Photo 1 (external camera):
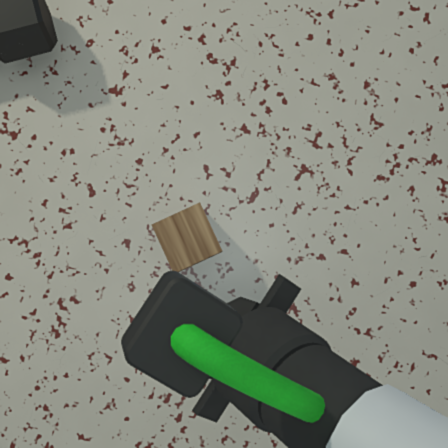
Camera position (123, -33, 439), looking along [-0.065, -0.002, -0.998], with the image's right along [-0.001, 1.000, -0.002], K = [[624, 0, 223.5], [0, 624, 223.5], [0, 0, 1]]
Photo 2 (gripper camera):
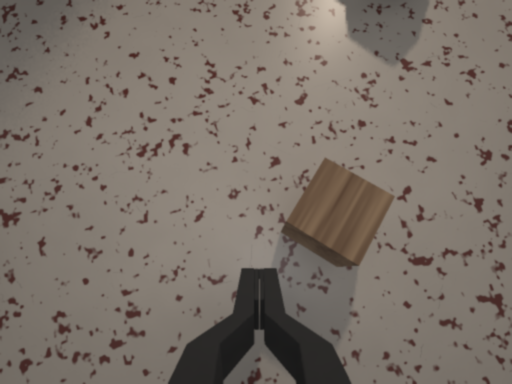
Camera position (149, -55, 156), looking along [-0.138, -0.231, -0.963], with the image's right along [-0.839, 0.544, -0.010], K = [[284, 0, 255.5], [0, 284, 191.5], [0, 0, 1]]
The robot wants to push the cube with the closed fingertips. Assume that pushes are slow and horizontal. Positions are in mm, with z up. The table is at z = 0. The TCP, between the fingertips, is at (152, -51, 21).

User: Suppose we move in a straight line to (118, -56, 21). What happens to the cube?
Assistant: It slides along with almost no turn.
